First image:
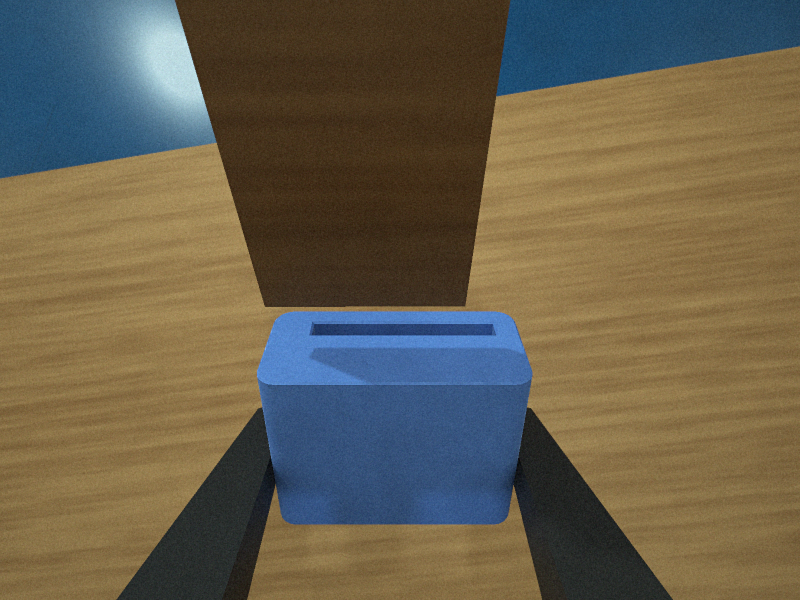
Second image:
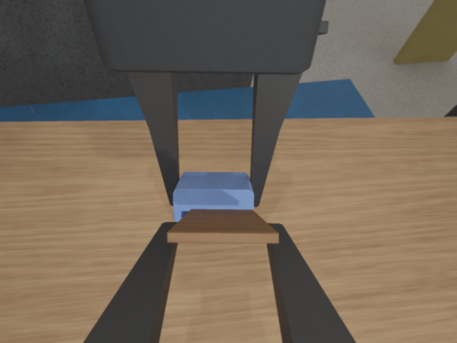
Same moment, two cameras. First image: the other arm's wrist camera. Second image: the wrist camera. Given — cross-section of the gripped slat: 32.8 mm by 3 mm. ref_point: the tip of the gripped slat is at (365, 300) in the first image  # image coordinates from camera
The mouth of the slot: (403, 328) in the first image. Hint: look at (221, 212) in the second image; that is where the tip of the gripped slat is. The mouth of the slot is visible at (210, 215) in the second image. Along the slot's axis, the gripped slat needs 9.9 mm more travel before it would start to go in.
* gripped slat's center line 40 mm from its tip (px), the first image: (348, 59)
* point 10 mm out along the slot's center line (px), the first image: (404, 281)
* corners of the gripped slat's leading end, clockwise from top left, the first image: (268, 294), (463, 293), (465, 307), (265, 307)
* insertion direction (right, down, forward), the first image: [0.00, 0.86, 0.52]
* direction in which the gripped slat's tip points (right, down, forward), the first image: [0.01, 0.66, 0.75]
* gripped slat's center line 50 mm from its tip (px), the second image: (222, 225)
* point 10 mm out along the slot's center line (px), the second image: (209, 222)
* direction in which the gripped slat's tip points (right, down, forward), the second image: [-0.02, 0.04, 1.00]
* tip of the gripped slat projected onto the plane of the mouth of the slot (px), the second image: (221, 205)
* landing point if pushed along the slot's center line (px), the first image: (367, 348)
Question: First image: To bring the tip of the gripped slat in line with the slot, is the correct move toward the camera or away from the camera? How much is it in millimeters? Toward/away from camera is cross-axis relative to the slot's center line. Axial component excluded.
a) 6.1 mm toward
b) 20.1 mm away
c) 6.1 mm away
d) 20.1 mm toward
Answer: c
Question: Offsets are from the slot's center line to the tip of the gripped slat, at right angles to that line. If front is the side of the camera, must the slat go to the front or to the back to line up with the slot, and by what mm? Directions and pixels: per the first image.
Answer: To the back, 6.1 mm.
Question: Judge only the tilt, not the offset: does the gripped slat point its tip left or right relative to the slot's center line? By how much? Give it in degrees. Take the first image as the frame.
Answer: right, 1°
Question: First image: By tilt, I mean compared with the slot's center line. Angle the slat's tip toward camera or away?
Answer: toward
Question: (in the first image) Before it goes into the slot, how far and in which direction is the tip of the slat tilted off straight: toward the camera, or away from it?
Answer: 18° away from the camera
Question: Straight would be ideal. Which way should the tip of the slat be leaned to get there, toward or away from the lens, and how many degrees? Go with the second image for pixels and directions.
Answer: Toward the lens, 18°
